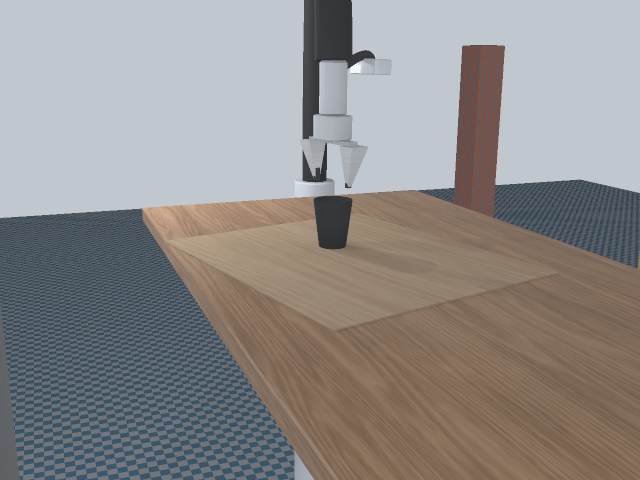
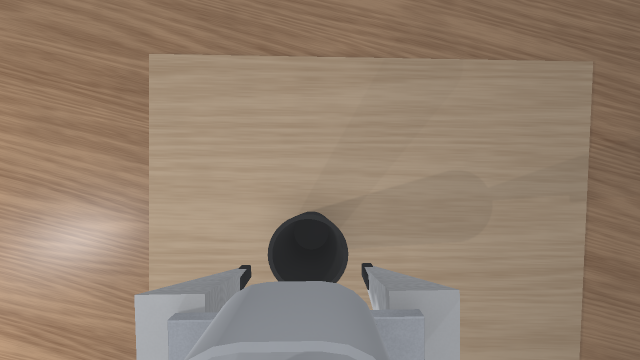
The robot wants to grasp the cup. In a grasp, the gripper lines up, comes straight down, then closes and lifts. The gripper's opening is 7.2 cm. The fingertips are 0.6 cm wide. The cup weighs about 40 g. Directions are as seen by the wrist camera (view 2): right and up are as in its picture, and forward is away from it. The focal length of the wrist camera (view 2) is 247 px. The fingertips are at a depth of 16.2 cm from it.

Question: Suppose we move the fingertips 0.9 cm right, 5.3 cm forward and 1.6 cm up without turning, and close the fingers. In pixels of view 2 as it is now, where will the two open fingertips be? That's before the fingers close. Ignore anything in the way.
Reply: (278, 229) and (361, 228)

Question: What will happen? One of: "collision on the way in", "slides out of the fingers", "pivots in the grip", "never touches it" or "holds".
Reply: collision on the way in

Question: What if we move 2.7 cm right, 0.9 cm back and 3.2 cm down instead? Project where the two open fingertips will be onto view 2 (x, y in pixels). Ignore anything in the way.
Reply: (290, 327) and (406, 326)

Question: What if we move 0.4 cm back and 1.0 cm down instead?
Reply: (249, 288) and (362, 286)
